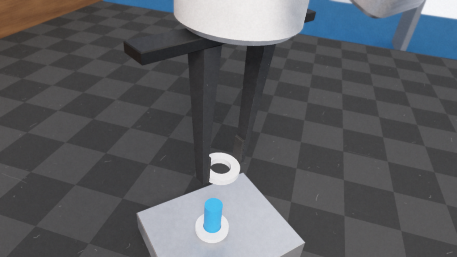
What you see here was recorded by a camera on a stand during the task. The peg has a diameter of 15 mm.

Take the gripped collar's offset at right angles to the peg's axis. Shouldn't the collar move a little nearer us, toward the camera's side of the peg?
No
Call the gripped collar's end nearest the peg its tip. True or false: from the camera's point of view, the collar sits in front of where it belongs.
True
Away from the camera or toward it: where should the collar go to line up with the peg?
Away from it
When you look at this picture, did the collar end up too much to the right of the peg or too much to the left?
right
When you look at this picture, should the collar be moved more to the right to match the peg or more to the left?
left
